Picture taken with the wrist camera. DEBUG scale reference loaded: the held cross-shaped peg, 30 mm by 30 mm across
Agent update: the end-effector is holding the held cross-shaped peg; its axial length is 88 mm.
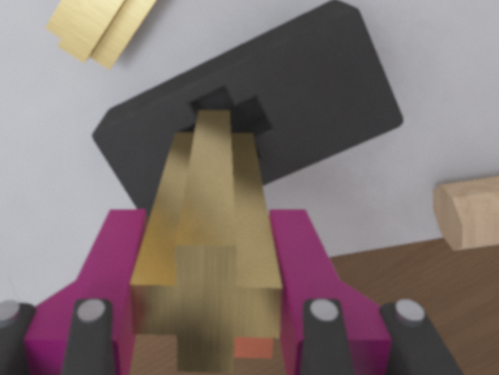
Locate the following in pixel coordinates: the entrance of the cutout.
x=226, y=131
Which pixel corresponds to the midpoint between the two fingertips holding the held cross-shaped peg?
x=207, y=237
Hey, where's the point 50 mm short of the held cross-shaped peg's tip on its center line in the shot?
x=210, y=213
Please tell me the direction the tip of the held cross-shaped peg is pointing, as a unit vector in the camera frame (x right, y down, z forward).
[0.03, -0.24, 0.97]
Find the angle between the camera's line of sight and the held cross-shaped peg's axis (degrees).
22 deg
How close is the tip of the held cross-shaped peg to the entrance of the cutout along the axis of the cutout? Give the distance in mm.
8.4 mm
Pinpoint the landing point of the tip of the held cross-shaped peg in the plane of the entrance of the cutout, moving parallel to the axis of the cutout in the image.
x=214, y=138
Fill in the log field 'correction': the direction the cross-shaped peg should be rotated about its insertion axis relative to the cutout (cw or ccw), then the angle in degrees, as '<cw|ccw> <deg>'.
ccw 27
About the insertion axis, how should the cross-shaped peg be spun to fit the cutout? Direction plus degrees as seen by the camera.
CCW 27°
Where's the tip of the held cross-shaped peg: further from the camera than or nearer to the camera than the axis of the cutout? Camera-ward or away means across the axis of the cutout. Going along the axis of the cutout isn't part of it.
Further
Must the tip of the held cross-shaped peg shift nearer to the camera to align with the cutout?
Yes
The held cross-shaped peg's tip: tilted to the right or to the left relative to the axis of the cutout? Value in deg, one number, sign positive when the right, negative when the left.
+1
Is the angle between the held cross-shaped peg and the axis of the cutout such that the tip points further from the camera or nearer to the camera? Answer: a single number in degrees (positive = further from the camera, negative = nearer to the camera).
+3
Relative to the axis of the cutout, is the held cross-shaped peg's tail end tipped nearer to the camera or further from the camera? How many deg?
Nearer, 3 deg
